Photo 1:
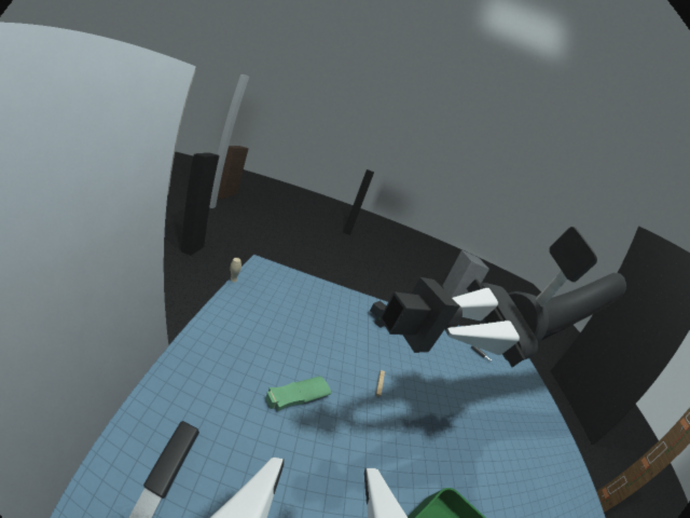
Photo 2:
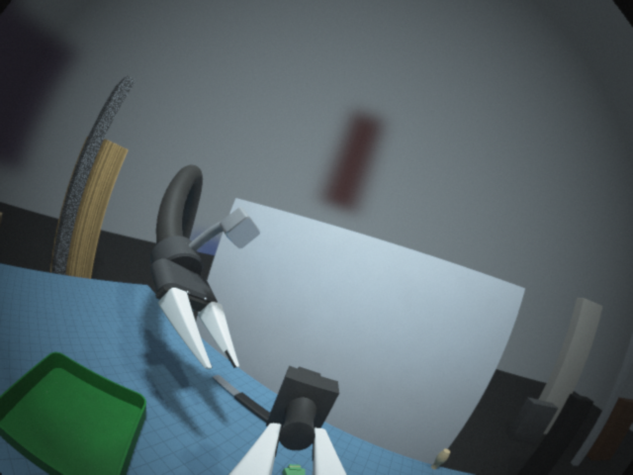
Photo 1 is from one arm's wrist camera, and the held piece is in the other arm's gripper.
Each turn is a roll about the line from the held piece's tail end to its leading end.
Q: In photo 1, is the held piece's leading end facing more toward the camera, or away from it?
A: toward
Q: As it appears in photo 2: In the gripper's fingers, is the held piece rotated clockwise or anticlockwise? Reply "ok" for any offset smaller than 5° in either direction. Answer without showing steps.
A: clockwise
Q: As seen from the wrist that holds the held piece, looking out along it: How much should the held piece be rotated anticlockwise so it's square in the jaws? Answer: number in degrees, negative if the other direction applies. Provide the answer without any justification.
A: 14
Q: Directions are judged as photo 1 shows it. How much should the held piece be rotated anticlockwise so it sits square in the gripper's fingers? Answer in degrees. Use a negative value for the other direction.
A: -14
